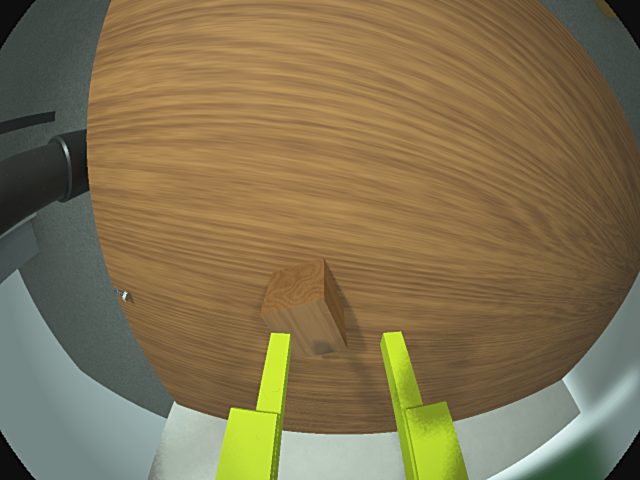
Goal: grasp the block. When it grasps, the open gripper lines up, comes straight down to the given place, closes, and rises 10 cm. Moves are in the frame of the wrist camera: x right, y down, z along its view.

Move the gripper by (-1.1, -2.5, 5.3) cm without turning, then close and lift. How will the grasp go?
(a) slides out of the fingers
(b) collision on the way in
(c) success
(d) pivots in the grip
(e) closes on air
a

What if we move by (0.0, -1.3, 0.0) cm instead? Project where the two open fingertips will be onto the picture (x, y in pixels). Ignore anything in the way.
(290, 319) and (382, 318)

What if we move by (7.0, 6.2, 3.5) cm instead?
(383, 384) and (439, 375)

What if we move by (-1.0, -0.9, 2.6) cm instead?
(280, 310) and (358, 311)

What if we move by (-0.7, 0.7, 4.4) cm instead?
(289, 323) and (358, 324)

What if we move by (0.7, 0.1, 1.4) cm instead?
(304, 331) and (386, 329)

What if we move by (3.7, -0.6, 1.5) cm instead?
(350, 321) and (426, 316)

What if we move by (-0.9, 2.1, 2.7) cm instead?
(284, 349) and (358, 349)

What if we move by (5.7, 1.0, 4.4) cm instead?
(370, 326) and (431, 321)
